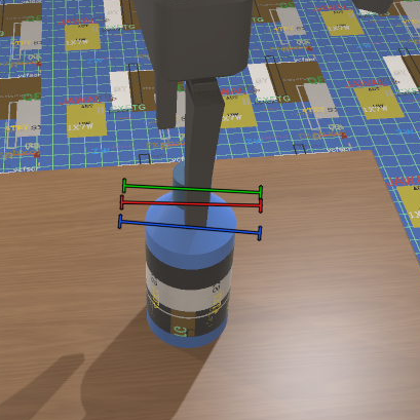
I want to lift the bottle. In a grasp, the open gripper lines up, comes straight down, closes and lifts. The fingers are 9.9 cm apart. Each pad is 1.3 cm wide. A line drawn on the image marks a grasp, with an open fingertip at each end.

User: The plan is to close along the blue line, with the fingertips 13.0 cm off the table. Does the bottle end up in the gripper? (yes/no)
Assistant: no
